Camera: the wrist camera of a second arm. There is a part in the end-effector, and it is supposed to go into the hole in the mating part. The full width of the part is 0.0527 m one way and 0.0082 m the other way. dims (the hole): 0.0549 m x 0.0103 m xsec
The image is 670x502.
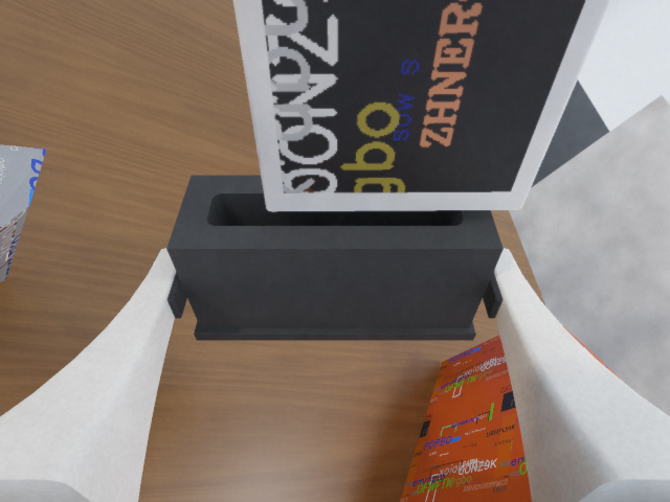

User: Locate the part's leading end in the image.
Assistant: [392, 197]
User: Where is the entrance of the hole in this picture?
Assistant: [334, 209]
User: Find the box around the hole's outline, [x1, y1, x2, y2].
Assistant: [204, 193, 465, 225]
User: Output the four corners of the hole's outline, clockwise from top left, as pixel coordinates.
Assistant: [213, 193], [456, 193], [465, 225], [204, 225]
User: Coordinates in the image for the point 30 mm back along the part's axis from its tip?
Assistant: [411, 57]
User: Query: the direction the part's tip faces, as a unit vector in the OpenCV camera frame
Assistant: [0.00, 0.66, 0.75]
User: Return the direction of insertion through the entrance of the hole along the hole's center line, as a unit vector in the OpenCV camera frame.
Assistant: [0.00, 0.66, 0.75]
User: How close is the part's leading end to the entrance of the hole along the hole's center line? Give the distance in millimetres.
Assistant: 4.1 mm
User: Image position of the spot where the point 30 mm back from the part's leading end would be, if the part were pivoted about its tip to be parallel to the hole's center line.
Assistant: [411, 57]
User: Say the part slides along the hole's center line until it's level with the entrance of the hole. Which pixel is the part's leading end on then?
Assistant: [391, 211]
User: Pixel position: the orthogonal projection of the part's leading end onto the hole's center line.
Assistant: [334, 195]
